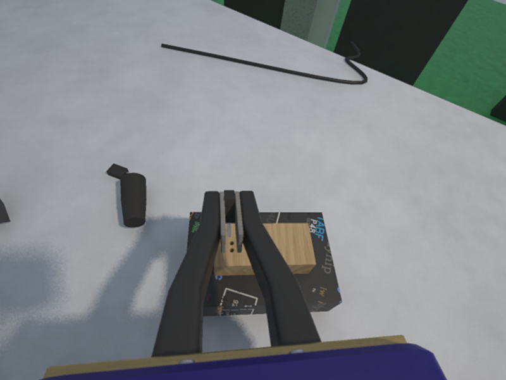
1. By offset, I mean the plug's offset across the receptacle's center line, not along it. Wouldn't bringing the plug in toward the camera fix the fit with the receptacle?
No
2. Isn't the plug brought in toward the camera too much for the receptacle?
Yes
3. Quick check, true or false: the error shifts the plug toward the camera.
True
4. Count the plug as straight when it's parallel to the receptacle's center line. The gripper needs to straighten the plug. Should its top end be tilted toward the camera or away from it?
toward
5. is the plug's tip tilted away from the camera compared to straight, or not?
no
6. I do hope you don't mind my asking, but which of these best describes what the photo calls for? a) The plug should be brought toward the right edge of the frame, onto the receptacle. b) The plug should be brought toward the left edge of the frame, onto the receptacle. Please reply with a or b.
a
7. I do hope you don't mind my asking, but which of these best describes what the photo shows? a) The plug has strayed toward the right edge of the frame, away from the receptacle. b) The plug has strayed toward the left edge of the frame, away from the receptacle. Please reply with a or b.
b
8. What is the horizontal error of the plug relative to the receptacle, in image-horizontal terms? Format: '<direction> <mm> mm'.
left 2.2 mm
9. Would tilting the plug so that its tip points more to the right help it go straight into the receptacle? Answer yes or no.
no
